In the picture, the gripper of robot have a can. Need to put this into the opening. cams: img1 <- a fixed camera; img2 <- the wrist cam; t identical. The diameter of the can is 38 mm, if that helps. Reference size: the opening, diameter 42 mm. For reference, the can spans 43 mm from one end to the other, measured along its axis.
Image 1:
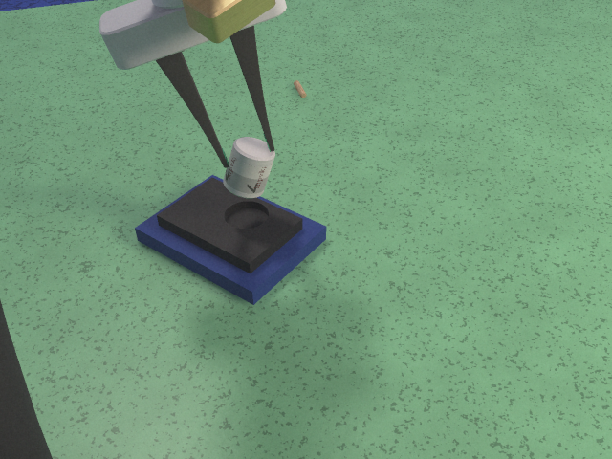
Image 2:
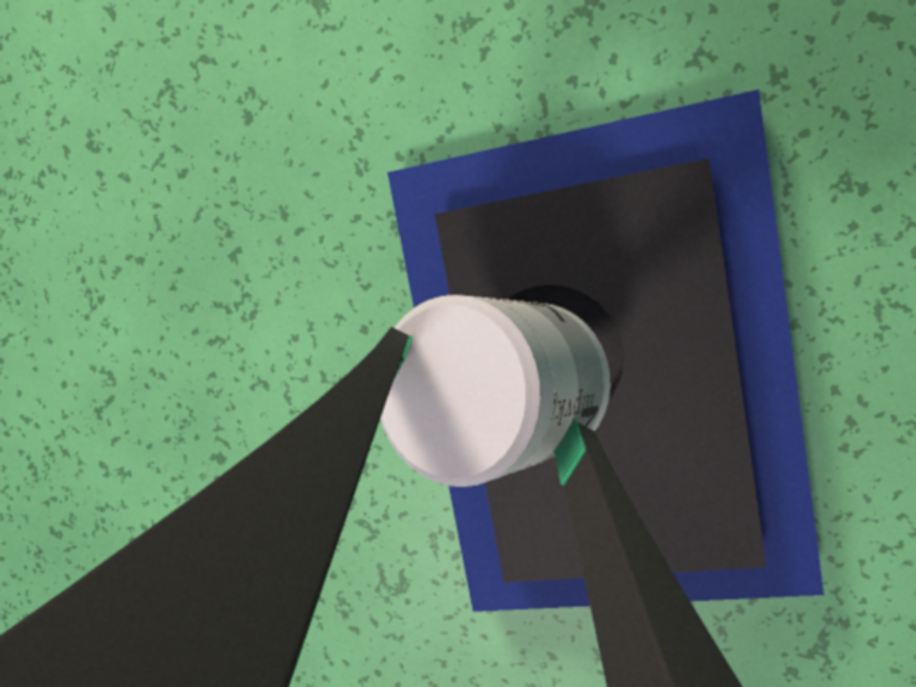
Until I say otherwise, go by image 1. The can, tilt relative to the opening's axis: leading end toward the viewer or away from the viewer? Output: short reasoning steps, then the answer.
Leading end at [243, 187]
30 mm back along its center line: [251, 159]
If it were straight, that would be at [240, 159]
The difference has a component of 0.9 px away from the viewer
At about 0.63 px/mm, that's 0.9 / 0.63 = 1.4 mm
Its tail end leans asin(1.4 / 30) = 3° that way, so its leading end points toward the viewer
=> toward
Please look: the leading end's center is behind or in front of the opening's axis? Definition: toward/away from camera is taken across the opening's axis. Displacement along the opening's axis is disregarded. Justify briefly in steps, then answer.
Image 1: leading end at [243, 187], opening at [246, 214]
Image 2: leading end at [538, 380], opening at [549, 357]
Let g be the gap along the axis, d the offset away from image 1's camera, and s the offset to the right in image 1
s ≈ -0.9 mm
In image 1 it looks 24.7 mm out along the axis: 0.79 g + 0.62 d = 24.7
In image 2 it looks 6.3 mm out along the axis: 0.23 g + 0.97 d - 0.06 s = 6.3
Solving: g = 32.2 mm, d = -1.2 mm
=> in front
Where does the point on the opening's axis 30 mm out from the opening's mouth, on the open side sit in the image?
[244, 188]
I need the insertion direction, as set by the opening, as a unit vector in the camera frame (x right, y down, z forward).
[0.01, 0.77, 0.64]
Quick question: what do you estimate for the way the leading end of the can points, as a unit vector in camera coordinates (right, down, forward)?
[-0.30, 0.79, 0.54]
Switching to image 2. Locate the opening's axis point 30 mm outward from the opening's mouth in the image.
[534, 379]
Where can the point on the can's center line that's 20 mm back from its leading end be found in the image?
[501, 385]
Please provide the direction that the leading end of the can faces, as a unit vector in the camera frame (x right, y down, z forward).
[0.51, -0.01, 0.86]
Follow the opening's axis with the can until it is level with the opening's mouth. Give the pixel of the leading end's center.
[554, 356]
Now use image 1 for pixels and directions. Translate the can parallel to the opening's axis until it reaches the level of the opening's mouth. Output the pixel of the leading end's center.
[245, 215]
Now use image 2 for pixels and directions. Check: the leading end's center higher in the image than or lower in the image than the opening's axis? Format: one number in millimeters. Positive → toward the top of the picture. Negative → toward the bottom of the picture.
0.4
